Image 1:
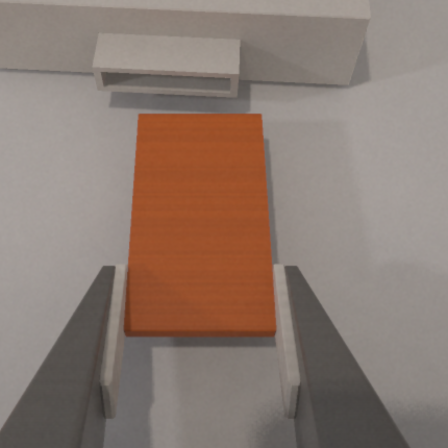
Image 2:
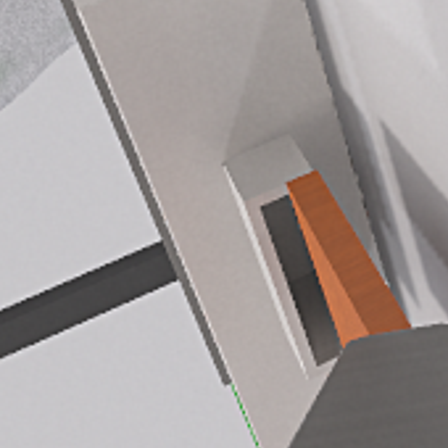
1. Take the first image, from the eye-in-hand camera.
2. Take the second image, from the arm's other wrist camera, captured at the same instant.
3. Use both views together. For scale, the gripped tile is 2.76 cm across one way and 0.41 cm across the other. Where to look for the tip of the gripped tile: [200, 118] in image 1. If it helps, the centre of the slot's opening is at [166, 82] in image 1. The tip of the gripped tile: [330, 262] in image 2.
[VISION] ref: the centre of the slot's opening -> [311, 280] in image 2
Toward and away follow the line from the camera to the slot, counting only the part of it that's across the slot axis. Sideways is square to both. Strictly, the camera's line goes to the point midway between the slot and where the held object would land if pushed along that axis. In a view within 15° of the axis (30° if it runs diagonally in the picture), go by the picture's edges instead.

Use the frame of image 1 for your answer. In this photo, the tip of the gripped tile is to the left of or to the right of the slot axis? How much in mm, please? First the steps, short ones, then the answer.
Tip at [200, 118], slot at [166, 82]
Gap along the axis ≈ 7.8 mm
Pushed straight in, it lands at [202, 89]
Its miss has a component of 36.3 px to the right
Scale that way ≈ 4.31 px/mm
Offset = 36.3 / 4.31 = 8.4 mm
=> Right, 8.4 mm
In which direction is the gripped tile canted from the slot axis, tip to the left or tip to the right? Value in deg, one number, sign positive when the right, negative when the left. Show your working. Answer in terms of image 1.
Tip at [200, 118]
30 mm back along its center line: [200, 245]
If it were straight, that would be at [190, 247]
The difference has a component of 8.8 px to the right
At about 5.03 px/mm, that's 8.8 / 5.03 = 1.7 mm
Its back end leans asin(1.7 / 30) = 3° that way, so its tip points to the left
=> -3
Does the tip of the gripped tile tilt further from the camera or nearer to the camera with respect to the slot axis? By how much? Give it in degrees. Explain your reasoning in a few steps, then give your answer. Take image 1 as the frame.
Tip at [200, 118]
30 mm back along its center line: [200, 245]
If it were straight, that would be at [190, 247]
The difference has a component of 1.7 px nearer to the camera
At about 1.83 px/mm, that's 1.7 / 1.83 = 0.9 mm
Its back end leans asin(0.9 / 30) = 2° that way, so its tip points further from the camera
=> Further, 2 degrees
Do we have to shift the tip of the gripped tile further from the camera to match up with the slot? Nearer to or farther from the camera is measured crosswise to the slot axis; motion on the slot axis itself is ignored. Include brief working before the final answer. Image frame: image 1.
Image 1: tip at [200, 118], slot at [166, 82]
Image 2: tip at [330, 262], slot at [311, 280]
Let g be the gap along the axis, d the offset away from image 1's camera, and s the offset to the right in image 1
s ≈ 8.4 mm
In image 1 it looks 7.1 mm out along the axis: 0.83 g + 0.56 d - 0.02 s = 7.1
In image 2 it looks 3.2 mm across the axis (right is positive): 0.98 d + 0.2 s = 3.2
Solving: g = 7.7 mm, d = 1.6 mm
=> No
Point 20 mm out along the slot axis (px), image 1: [157, 160]
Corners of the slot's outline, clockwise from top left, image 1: [100, 71], [231, 78], [230, 93], [103, 87]
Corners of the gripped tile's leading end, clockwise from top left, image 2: [285, 181], [316, 168], [371, 336], [343, 349]
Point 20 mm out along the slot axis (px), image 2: [364, 377]
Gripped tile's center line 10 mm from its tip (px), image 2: [355, 307]
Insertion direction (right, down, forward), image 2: [-0.41, -0.44, 0.80]
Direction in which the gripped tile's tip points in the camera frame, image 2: [-0.37, -0.40, 0.84]
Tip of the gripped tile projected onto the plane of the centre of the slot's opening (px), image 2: [310, 228]
